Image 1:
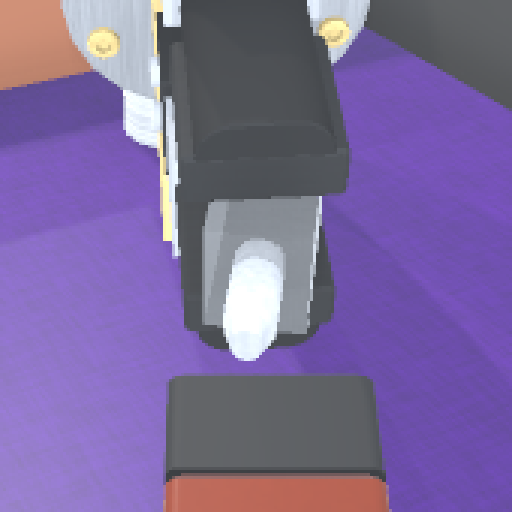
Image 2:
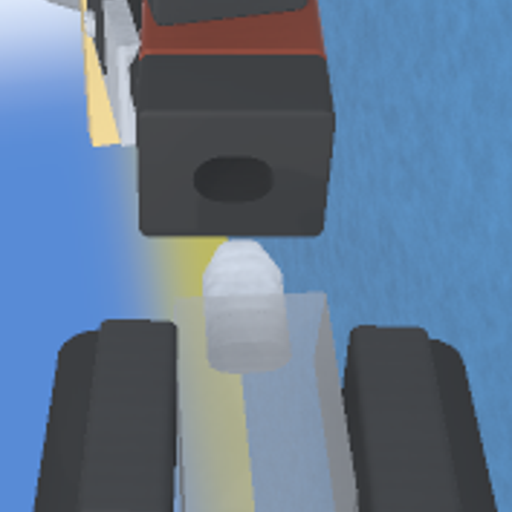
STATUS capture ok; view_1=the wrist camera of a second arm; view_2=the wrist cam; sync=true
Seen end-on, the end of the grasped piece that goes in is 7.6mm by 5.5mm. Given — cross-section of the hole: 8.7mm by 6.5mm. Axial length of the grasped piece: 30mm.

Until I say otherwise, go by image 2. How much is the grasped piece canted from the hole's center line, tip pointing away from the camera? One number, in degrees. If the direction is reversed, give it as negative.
-8
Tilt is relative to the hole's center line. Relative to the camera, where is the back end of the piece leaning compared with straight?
Away from the camera
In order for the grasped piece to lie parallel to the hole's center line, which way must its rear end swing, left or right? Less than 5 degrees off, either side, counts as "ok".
ok
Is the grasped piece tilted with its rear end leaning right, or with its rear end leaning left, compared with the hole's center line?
Right
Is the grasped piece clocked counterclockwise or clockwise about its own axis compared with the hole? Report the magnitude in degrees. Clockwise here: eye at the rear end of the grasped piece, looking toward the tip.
0 degrees
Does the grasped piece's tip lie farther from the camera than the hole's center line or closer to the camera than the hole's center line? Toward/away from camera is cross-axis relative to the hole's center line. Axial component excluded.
Closer
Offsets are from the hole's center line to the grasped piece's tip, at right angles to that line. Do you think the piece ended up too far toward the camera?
Yes
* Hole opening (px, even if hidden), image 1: [267, 442]
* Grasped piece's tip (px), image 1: [246, 346]
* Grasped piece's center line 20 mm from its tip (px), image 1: [267, 218]
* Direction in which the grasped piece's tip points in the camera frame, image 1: [-0.14, 0.70, -0.70]
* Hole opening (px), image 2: [233, 179]
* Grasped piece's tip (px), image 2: [239, 249]
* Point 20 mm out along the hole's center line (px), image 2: [240, 324]
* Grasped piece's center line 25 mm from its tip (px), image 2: [263, 493]
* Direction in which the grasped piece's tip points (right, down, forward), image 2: [-0.06, -0.75, 0.66]
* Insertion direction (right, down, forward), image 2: [-0.01, -0.65, 0.76]
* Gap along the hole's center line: 12.0 mm
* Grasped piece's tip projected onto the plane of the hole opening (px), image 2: [235, 167]
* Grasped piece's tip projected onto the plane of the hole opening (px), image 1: [248, 443]
